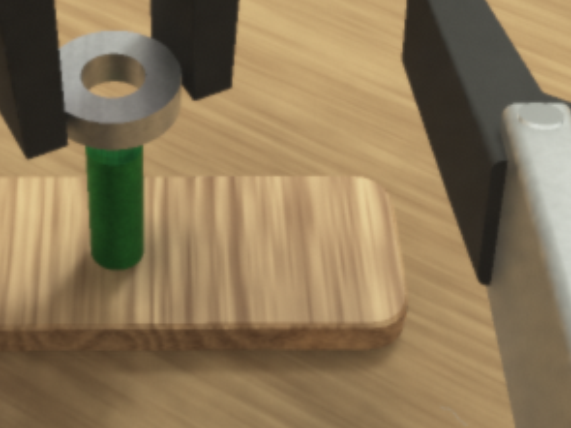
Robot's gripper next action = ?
It's lined up and straight, so push it straight on.
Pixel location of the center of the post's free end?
(114, 140)
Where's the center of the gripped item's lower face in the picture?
(113, 103)
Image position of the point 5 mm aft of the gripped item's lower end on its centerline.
(113, 78)
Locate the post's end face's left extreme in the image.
(90, 141)
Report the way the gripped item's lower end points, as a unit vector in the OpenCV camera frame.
[-0.01, 0.71, 0.70]
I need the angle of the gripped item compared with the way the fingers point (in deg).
1°
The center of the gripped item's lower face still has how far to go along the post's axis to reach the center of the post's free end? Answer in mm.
8 mm
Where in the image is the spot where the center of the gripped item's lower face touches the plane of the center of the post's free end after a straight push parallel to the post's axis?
(114, 140)
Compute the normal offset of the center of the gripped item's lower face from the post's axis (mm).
0 mm
